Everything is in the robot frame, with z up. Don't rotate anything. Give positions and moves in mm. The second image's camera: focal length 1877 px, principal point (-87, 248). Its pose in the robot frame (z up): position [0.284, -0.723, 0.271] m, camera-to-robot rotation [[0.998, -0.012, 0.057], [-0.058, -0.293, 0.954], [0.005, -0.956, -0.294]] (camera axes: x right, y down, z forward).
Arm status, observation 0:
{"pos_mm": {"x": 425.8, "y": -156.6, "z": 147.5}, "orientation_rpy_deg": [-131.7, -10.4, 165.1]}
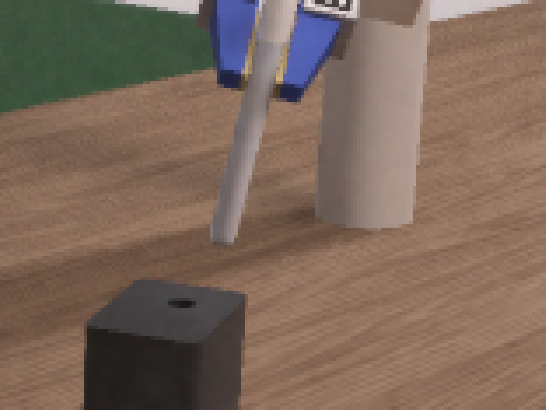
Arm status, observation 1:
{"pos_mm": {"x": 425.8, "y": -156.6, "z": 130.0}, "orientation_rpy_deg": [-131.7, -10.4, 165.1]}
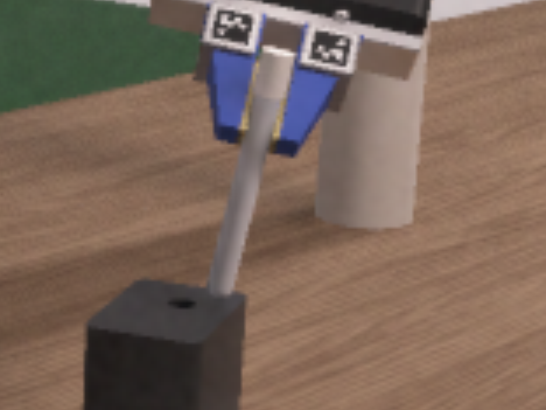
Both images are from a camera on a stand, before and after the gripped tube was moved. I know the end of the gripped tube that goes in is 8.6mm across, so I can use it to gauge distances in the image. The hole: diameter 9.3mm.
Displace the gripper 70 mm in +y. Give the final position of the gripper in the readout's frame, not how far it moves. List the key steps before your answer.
Now at {"x": 425.8, "y": -156.6, "z": 130.0}
Move by {"x": 0.0, "y": 70.0, "z": 0.0}
x: 425.8 + 0.0 = 425.8
y: -156.6 + 70.0 = -86.6
z: 130.0 + 0.0 = 130.0
Final answer: {"x": 425.8, "y": -86.6, "z": 130.0}

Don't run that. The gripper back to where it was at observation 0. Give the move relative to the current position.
{"x": 0.0, "y": 0.0, "z": 17.5}
